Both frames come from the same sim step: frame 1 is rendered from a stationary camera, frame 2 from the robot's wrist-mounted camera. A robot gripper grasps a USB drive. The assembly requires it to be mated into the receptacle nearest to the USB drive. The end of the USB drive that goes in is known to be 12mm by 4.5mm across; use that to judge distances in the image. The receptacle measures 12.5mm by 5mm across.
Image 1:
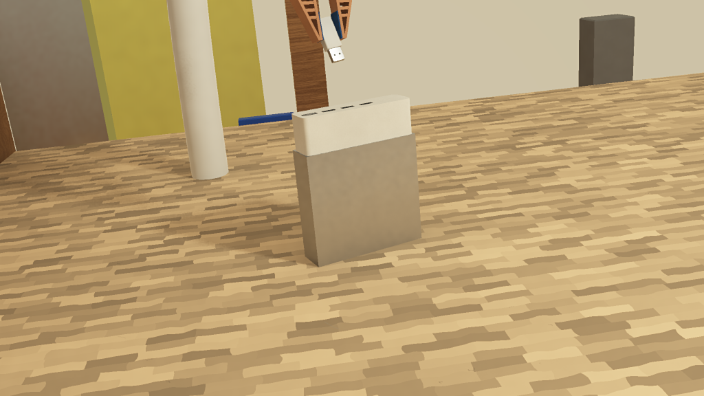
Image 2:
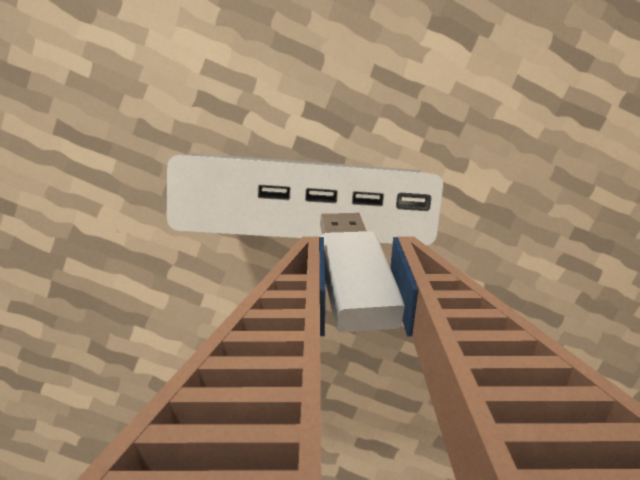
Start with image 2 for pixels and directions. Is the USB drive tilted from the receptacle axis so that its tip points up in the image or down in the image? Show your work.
Tip at [339, 218]
30 mm back along its center line: [361, 287]
If it were straight, that would be at [353, 236]
The difference has a component of 53.7 px down in the image
At about 4.07 px/mm, that's 53.7 / 4.07 = 13.2 mm
Its rear end leans asin(13.2 / 30) = 26° that way, so its tip points up in the image
Answer: up
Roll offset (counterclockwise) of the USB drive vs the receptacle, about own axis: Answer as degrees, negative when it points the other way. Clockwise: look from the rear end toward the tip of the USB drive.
4
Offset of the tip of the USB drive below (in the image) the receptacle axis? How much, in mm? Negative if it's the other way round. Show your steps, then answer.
Tip at [339, 218], receptacle at [321, 195]
Gap along the axis ≈ 41.9 mm
Pushed straight in, it lands at [328, 204]
Its miss has a component of 9.1 px down in the image
Scale that way ≈ 2.48 px/mm
Offset = 9.1 / 2.48 = 3.7 mm
Answer: 3.7
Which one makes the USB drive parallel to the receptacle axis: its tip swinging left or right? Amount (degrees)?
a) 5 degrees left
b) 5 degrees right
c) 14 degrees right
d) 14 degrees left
b
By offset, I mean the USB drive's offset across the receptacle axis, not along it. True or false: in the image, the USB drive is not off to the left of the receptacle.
True
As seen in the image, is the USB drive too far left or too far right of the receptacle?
Too far right
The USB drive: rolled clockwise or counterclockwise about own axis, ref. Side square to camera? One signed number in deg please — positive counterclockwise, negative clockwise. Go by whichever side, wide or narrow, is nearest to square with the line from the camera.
-19
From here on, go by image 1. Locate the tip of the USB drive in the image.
[338, 61]
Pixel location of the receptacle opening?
[347, 107]
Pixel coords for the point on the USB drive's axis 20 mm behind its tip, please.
[330, 40]
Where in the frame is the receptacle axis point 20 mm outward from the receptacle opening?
[345, 85]
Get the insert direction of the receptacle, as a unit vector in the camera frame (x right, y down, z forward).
[0.09, 0.95, 0.31]
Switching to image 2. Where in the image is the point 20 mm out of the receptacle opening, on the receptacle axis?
[325, 200]
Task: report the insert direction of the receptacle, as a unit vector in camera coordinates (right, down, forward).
[-0.06, -0.19, 0.98]
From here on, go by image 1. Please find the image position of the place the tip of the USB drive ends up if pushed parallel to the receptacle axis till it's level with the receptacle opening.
[342, 107]
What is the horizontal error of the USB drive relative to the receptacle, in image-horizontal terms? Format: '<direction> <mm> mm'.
left 4.2 mm
